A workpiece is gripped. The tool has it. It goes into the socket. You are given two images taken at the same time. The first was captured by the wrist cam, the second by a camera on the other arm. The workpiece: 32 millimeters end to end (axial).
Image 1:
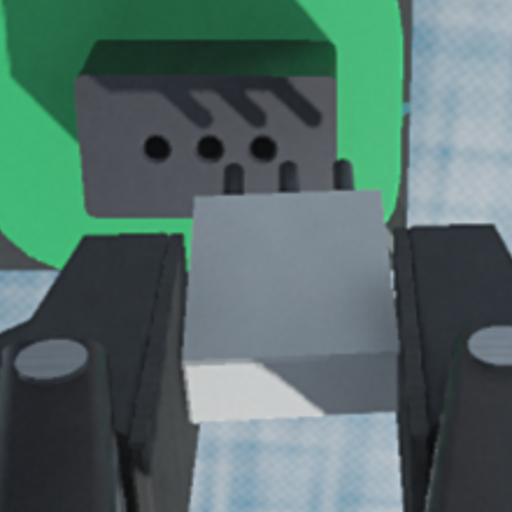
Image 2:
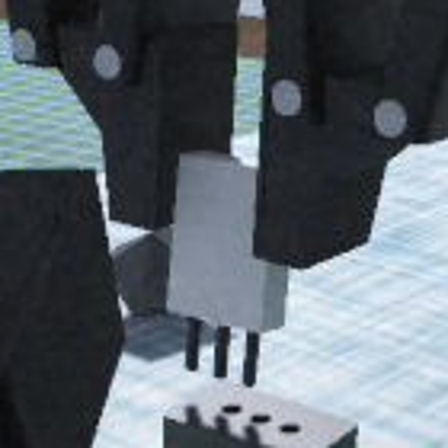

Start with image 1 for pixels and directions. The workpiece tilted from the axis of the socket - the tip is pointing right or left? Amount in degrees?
left, 3.3°
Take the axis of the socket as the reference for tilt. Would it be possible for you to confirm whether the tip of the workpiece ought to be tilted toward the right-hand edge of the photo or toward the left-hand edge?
It ought to be tilted toward the right-hand edge.
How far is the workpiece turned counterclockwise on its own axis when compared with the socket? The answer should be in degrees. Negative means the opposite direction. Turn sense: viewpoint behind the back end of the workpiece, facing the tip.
1.9
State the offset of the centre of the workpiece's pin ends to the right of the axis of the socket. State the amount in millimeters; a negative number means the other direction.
7.7
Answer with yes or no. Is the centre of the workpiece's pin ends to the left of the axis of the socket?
no
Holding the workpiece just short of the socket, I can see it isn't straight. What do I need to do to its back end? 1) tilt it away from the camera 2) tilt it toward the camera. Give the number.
2
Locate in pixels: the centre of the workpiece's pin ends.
(288, 169)
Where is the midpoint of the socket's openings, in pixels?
(208, 148)
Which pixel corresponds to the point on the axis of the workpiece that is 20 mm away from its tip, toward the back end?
(291, 297)
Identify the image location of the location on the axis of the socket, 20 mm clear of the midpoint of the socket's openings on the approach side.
(191, 234)
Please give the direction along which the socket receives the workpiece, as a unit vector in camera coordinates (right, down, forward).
[-0.03, -0.45, 0.89]
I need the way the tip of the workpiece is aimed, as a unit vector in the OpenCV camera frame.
[-0.06, -0.60, 0.80]
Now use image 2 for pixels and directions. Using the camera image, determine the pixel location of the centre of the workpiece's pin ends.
(219, 376)
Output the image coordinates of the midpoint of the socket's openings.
(260, 418)
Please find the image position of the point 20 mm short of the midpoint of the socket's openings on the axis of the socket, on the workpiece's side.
(263, 288)
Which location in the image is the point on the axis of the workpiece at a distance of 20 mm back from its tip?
(232, 241)
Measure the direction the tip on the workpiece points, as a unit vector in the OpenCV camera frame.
[-0.12, 0.98, 0.16]
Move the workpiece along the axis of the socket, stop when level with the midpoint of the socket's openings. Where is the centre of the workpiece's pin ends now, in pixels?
(219, 403)
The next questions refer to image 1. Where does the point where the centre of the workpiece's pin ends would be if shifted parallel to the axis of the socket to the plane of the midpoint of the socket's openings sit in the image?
(289, 153)
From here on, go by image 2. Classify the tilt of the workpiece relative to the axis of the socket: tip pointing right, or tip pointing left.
left
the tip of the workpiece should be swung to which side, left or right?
right
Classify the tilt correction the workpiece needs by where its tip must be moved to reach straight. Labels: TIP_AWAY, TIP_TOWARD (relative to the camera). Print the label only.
TIP_AWAY
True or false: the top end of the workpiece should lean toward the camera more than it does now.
True
